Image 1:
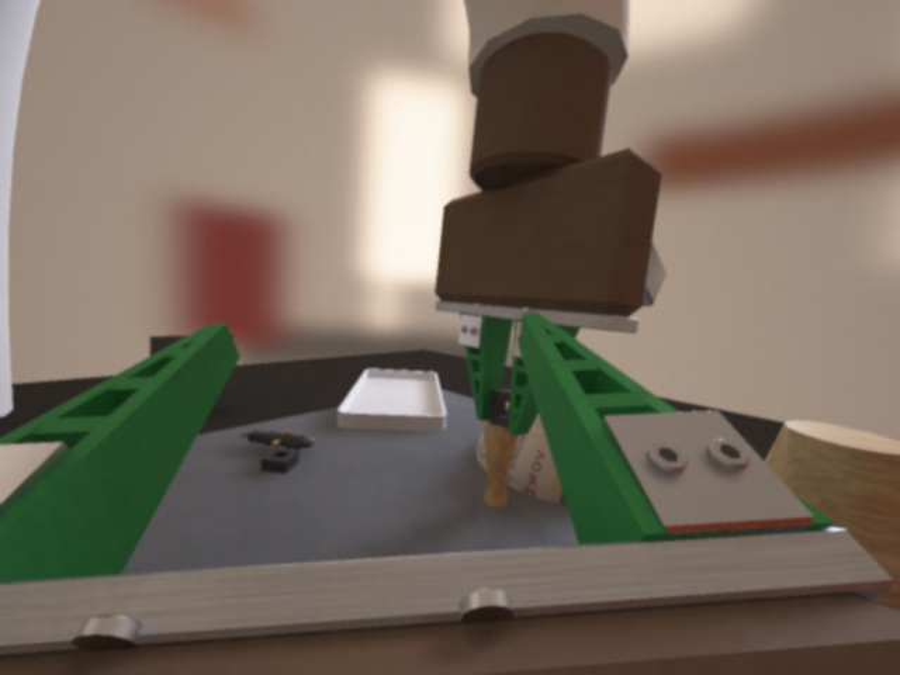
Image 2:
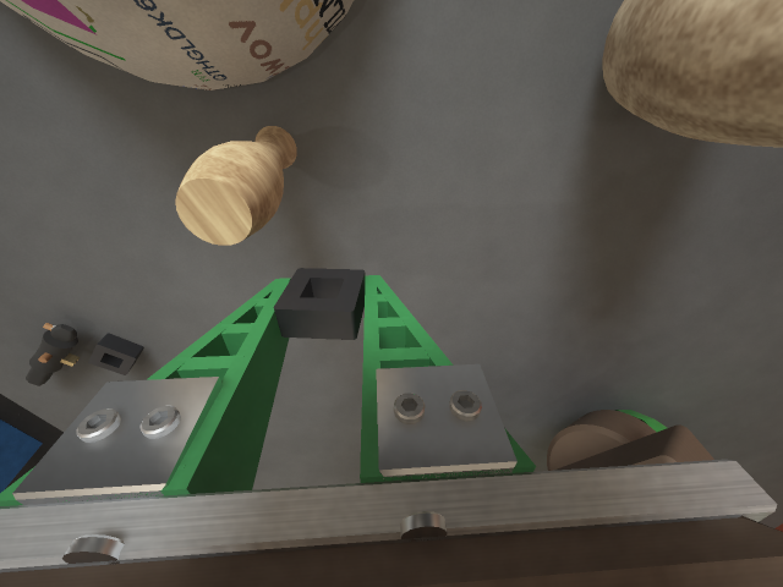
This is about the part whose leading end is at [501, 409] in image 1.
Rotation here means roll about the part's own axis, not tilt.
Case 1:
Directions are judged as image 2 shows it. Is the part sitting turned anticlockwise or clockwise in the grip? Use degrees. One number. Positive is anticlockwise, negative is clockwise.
-8

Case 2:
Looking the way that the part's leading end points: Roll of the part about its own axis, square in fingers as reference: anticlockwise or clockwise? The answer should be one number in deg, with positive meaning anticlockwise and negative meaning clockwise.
-8

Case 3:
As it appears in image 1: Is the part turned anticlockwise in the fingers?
Yes

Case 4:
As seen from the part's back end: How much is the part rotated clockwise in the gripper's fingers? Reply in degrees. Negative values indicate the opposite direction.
8
